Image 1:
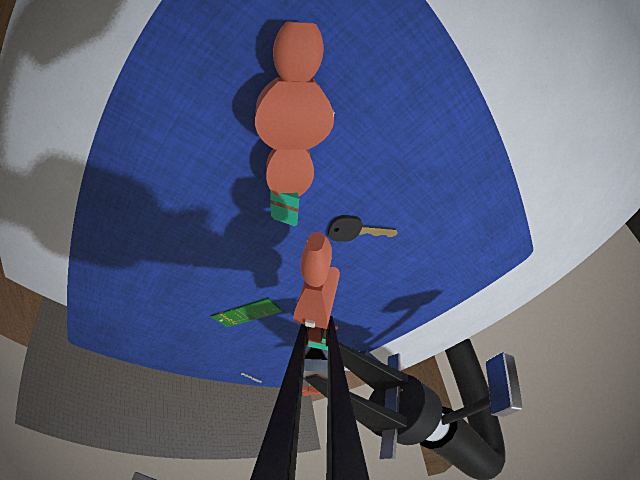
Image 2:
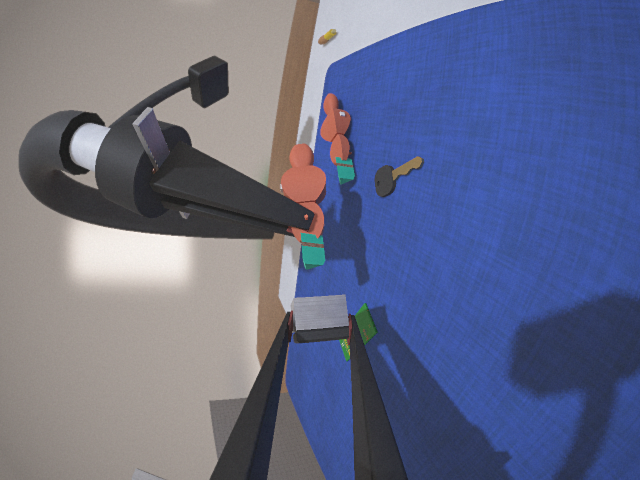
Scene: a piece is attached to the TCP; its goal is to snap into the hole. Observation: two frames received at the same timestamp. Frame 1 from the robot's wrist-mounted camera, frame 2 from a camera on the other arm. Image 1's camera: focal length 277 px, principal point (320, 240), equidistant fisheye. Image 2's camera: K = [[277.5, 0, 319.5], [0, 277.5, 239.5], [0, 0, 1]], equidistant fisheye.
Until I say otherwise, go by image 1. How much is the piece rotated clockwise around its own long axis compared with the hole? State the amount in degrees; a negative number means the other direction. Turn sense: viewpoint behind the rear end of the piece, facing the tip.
11
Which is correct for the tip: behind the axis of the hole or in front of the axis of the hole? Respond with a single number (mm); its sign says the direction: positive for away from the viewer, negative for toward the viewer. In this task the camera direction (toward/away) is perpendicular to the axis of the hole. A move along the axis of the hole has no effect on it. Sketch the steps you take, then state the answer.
Image 1: tip at (319, 343), hole at (315, 352)
Image 2: tip at (311, 266), hole at (316, 300)
Let g be the gap along the axis, d the offset away from image 1's camera, and s the offset to the right in image 1
s ≈ 3.2 mm
In image 1 it looks 6.8 mm out along the axis: 0.37 g + 0.93 d - 0.02 s = 6.8
In image 2 it looks 23.5 mm out along the axis: 0.99 g - 0.02 d + 0.15 s = 23.5
Solving: g = 23.2 mm, d = -1.9 mm
Answer: -1.9
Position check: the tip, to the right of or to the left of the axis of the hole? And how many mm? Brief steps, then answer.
Tip at (319, 343), hole at (315, 352)
Gap along the axis ≈ 23.3 mm
Pushed straight in, it lands at (319, 354)
Its miss has a component of 3.8 px to the right
Scale that way ≈ 1.21 px/mm
Offset = 3.8 / 1.21 = 3.1 mm
Answer: 3.1 mm right
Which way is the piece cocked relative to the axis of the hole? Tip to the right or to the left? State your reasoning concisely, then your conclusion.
Tip at (319, 343)
50 mm back along its center line: (318, 311)
If it were straight, that would be at (321, 311)
The difference has a component of 3.5 px to the left
At about 1.66 px/mm, that's 3.5 / 1.66 = 2.1 mm
Its rear end leans asin(2.1 / 50) = 2° that way, so its tip points to the right
Answer: Right
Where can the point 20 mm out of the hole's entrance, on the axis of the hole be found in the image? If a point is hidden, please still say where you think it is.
(315, 343)
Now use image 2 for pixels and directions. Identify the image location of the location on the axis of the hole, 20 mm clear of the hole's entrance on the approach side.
(313, 271)
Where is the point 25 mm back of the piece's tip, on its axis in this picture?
(308, 233)
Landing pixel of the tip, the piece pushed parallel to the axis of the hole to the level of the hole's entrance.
(314, 299)
